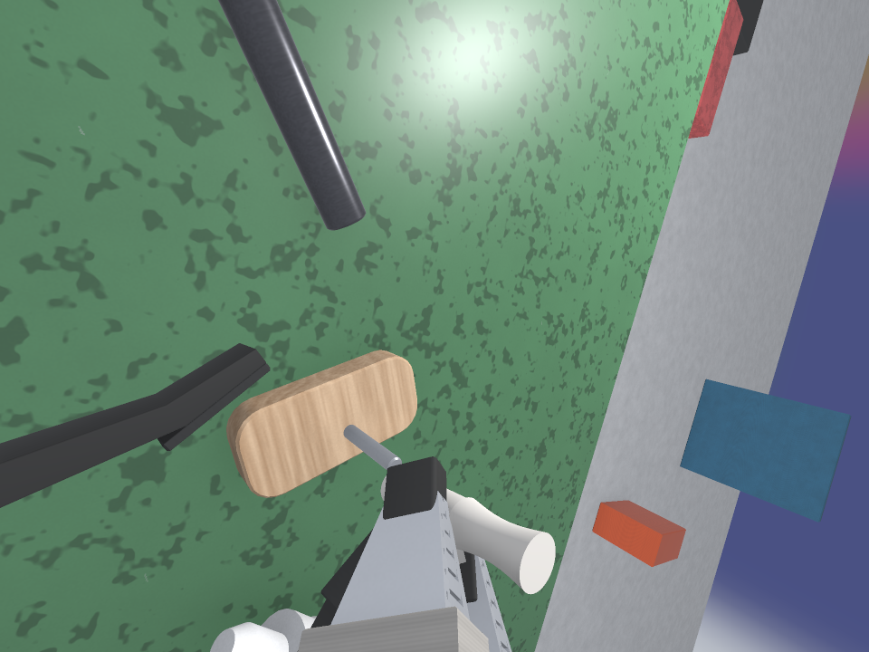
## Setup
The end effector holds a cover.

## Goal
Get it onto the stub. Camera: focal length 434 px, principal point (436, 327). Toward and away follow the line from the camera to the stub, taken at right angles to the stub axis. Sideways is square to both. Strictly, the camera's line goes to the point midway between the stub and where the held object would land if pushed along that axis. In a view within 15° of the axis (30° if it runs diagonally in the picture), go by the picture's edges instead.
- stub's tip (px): (395, 466)
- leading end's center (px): (395, 485)
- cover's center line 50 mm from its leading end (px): (529, 557)
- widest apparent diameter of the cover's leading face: 39 px
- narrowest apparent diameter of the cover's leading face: 27 px
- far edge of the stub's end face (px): (399, 469)
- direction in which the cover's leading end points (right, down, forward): [-0.65, -0.04, 0.76]
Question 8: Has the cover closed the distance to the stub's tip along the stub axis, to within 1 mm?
no
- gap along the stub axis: 12.1 mm
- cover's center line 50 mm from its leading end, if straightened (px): (524, 591)
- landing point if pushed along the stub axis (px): (374, 468)
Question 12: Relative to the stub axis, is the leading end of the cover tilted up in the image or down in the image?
down
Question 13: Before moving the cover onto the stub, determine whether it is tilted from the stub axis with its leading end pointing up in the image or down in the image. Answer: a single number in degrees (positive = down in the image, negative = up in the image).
+7
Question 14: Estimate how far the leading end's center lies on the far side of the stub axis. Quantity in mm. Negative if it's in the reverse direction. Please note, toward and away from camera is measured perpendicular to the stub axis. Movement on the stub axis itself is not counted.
-6.9
